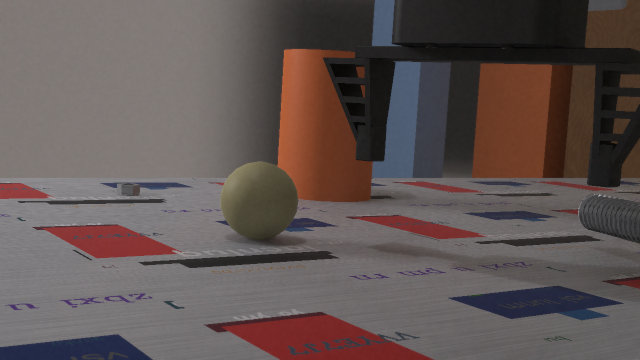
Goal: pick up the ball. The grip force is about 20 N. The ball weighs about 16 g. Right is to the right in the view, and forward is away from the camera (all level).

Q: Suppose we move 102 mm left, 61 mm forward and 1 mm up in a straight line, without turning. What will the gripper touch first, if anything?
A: Nothing
